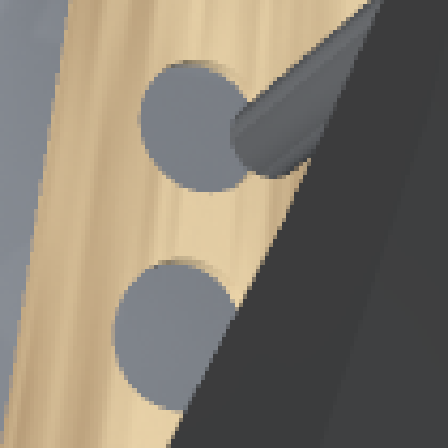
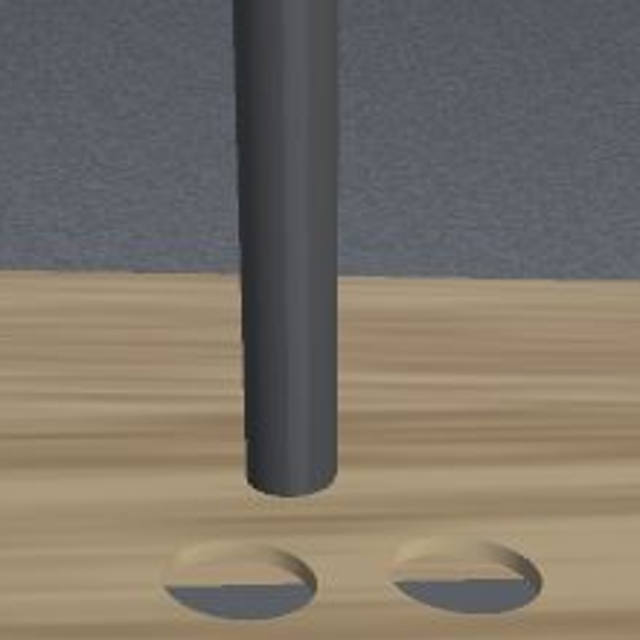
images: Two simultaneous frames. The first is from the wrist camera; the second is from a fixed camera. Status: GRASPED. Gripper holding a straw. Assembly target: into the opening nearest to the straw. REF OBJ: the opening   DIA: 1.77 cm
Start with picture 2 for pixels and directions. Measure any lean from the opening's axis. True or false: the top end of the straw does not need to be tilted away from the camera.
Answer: False
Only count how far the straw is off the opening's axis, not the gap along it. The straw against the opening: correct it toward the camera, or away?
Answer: toward the camera
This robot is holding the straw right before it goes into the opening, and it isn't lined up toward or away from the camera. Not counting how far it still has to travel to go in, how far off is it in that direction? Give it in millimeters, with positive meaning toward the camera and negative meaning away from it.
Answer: -3.6 mm
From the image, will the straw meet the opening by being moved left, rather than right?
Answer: Yes
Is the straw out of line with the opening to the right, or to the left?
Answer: right
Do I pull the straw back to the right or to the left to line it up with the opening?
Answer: left
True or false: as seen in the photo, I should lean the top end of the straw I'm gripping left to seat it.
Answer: False
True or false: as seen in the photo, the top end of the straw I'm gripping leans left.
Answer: True
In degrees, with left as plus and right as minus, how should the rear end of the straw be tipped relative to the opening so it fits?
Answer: -6°
